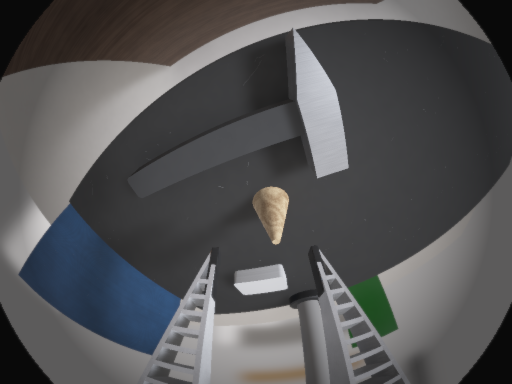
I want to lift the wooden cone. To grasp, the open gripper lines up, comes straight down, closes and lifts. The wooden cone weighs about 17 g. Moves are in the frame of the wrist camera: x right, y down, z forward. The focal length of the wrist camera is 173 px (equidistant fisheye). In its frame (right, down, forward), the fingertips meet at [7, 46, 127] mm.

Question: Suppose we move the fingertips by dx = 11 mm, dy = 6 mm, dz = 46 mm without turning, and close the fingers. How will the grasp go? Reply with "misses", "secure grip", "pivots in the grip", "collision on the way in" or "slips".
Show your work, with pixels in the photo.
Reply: Open fingertips: [240, 243] and [305, 241]
Their height above the table: 38 mm
Way in: clear.
Between the pads: nothing. They close 11 mm to the side of it.
Answer: misses
